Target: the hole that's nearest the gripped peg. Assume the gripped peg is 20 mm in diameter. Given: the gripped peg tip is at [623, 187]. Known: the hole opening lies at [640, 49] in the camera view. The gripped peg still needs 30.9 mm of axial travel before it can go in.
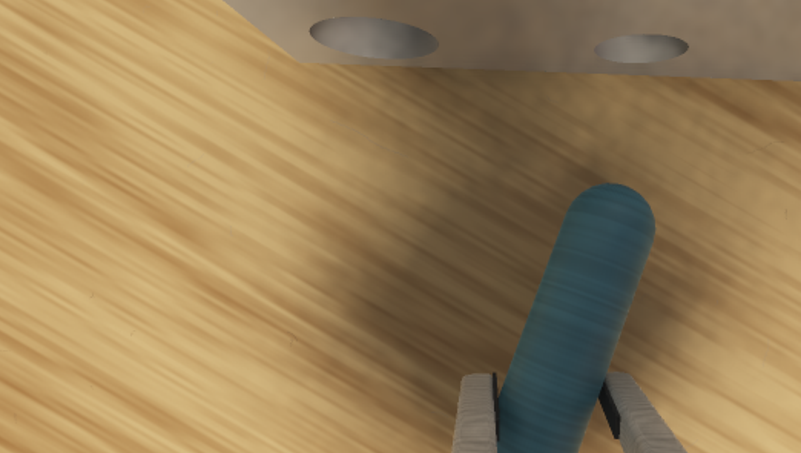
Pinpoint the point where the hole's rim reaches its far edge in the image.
[639, 63]

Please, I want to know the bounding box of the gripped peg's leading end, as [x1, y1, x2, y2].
[615, 183, 632, 190]

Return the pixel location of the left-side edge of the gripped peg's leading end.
[614, 184]

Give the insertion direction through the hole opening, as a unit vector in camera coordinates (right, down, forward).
[0.04, -1.00, -0.05]

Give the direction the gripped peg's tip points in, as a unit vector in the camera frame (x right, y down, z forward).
[0.35, -0.94, 0.06]

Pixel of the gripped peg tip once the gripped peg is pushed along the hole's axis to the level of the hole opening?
[631, 45]

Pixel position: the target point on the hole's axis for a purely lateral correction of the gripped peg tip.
[632, 188]

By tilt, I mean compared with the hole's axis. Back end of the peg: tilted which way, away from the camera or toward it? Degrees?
Toward the camera, 10°

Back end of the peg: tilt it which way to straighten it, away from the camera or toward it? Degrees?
Away from the camera, 10°

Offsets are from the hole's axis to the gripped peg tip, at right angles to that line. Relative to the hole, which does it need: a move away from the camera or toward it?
away

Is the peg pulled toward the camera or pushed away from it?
pulled

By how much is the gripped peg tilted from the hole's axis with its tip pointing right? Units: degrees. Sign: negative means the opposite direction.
+16

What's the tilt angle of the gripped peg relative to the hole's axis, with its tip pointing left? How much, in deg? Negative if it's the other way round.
-16
